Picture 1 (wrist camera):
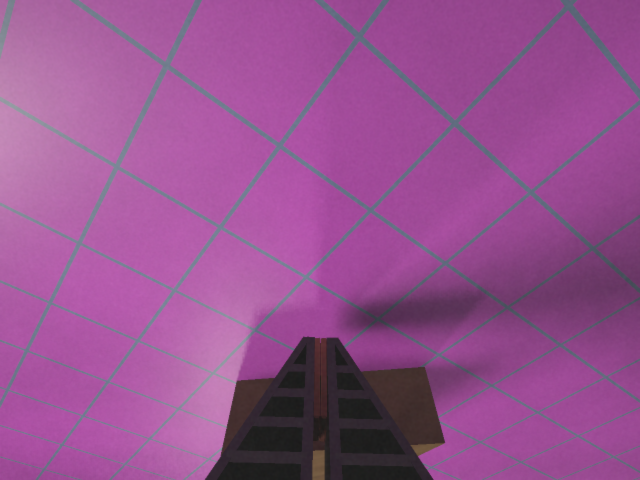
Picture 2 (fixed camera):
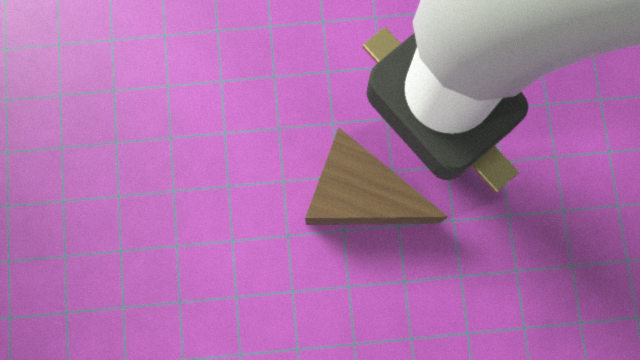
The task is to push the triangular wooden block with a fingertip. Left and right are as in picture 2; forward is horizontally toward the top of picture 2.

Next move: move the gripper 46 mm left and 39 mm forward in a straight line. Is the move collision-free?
Yes
